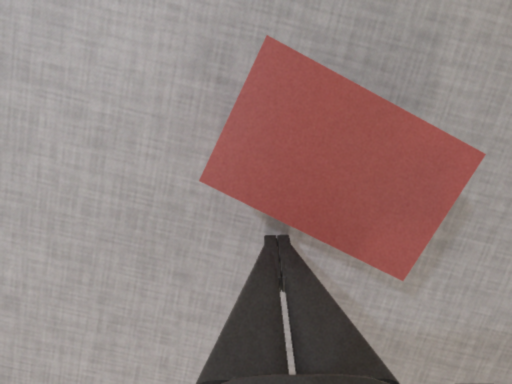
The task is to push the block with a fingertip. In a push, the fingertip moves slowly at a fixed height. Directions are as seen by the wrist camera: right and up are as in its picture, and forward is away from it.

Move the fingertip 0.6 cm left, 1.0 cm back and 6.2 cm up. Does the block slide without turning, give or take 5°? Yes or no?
No

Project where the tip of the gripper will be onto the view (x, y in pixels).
(268, 140)

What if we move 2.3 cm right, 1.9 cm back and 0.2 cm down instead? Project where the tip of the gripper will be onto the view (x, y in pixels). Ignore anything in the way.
(320, 251)
